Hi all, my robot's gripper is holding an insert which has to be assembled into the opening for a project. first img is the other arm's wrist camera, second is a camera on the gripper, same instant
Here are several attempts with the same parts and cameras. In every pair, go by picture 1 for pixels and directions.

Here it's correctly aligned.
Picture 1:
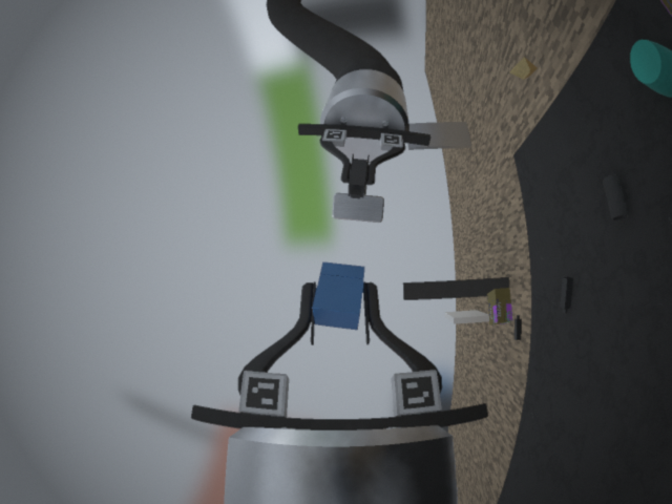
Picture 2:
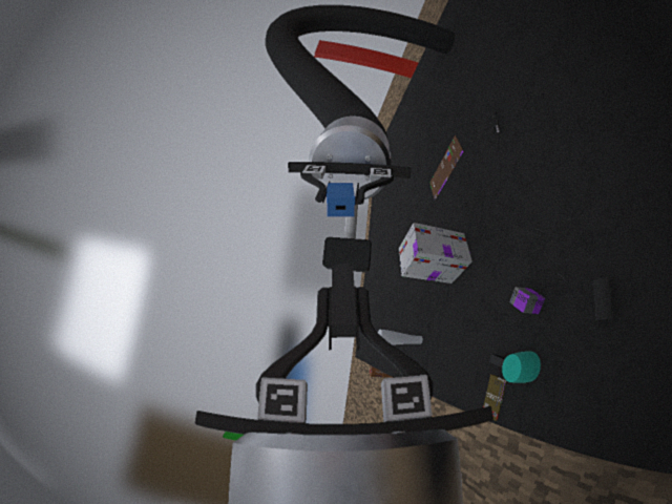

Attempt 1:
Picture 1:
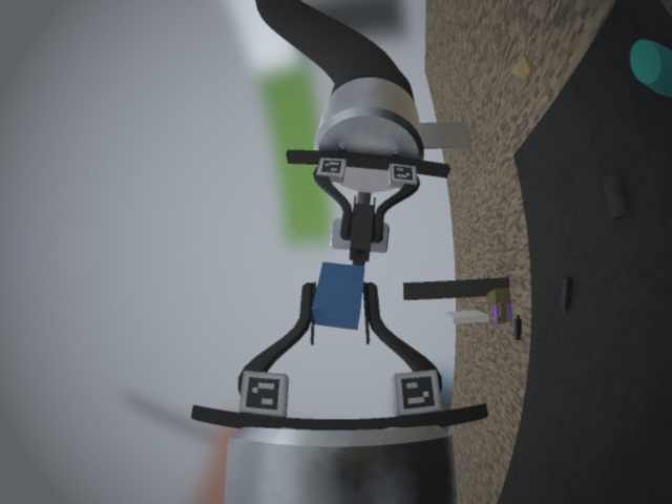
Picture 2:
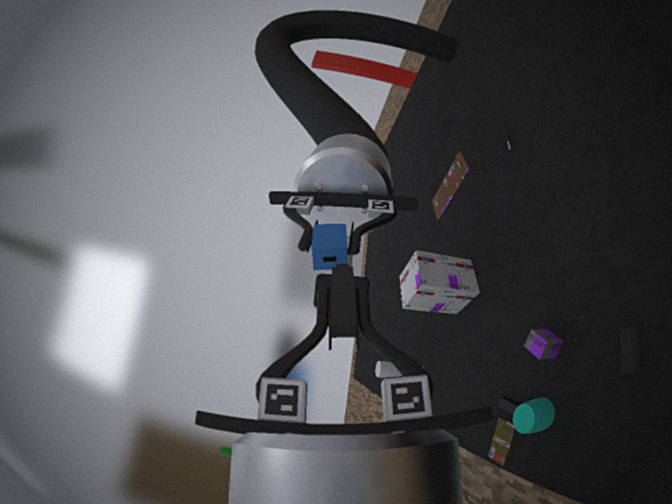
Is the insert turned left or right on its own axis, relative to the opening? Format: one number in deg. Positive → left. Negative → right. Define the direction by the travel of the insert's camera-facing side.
0.0
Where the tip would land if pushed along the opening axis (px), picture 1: [357, 277]

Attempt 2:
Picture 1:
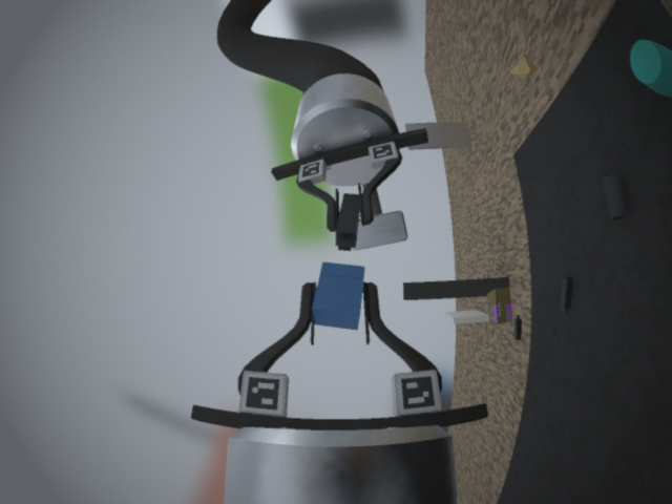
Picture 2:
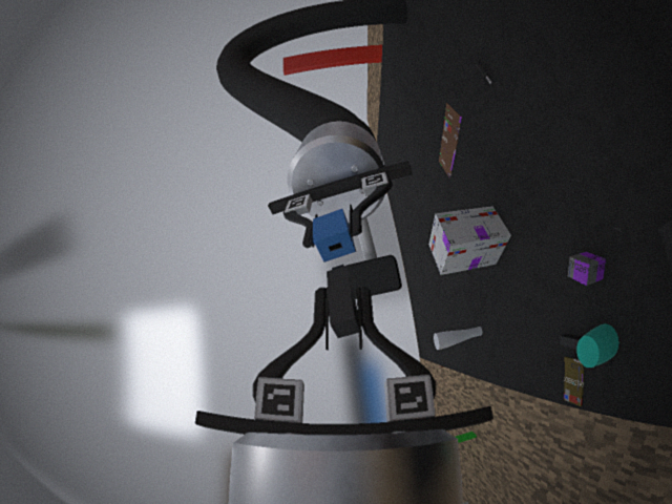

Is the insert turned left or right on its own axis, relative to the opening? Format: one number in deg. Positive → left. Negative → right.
0.8
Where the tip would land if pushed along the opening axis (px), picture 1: [341, 267]

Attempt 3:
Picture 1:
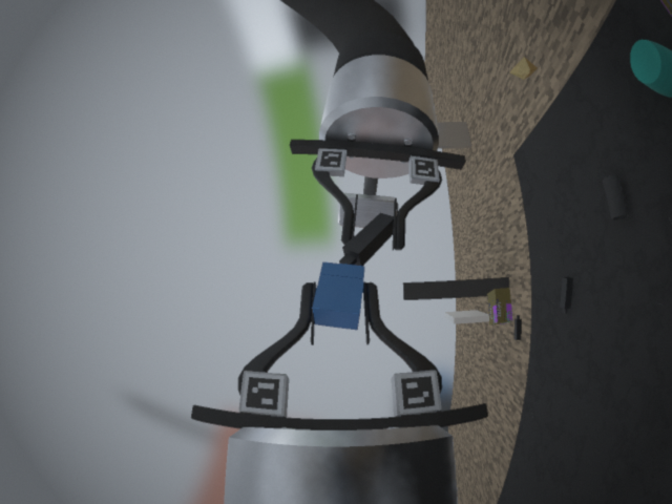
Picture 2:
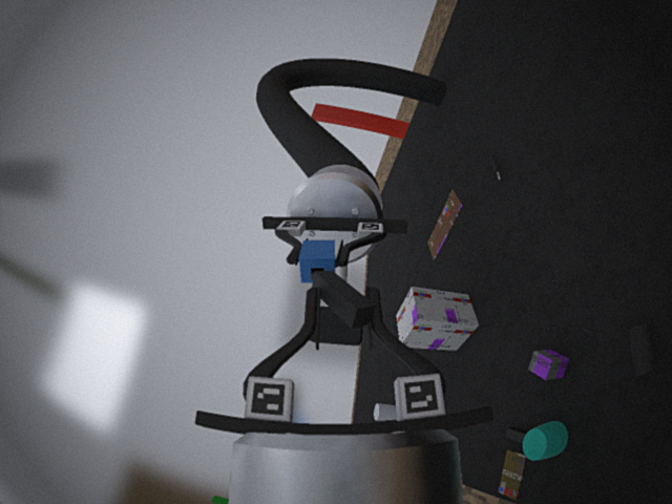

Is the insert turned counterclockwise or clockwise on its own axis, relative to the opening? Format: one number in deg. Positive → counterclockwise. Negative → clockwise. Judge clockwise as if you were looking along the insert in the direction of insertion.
-14.3
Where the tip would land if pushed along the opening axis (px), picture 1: [342, 275]
